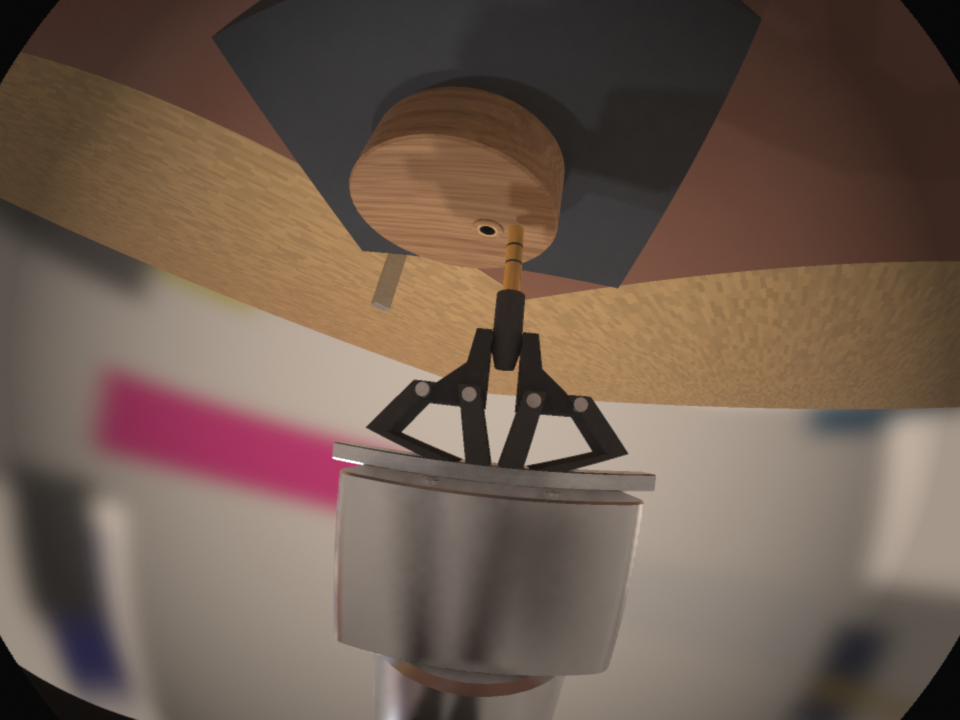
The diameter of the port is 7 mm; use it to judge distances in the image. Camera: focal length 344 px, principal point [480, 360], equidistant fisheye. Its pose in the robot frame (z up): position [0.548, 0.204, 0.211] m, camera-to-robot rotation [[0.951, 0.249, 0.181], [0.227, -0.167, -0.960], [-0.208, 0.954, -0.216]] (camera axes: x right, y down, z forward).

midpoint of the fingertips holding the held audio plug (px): [507, 336]
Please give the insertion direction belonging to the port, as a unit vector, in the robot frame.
[0.00, 0.00, -1.00]
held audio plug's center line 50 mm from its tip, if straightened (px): [491, 345]
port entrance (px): [487, 230]
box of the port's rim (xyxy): [479, 225, 495, 235]
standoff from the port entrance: 3 mm
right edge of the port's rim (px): [495, 232]
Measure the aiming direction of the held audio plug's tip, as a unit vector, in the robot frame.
[-0.10, -0.02, -0.99]
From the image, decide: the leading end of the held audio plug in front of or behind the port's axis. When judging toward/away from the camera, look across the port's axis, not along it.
in front
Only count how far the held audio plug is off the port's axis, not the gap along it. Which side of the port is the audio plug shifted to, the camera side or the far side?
The camera side, 11 mm.
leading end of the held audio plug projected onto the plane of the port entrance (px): [517, 222]
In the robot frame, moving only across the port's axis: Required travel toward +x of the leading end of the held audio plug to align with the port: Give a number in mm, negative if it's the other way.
-9
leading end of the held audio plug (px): [516, 227]
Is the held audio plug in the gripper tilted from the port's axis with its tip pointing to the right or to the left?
left
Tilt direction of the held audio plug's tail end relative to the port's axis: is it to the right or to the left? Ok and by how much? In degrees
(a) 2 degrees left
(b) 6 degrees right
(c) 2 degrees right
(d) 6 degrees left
b
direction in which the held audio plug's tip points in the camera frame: [0.11, -0.97, 0.21]
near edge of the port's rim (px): [488, 226]
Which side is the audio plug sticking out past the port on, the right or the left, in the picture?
right
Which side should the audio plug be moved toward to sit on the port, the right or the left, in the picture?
left
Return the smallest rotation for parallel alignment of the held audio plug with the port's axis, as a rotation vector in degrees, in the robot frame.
[1, -6, 0]
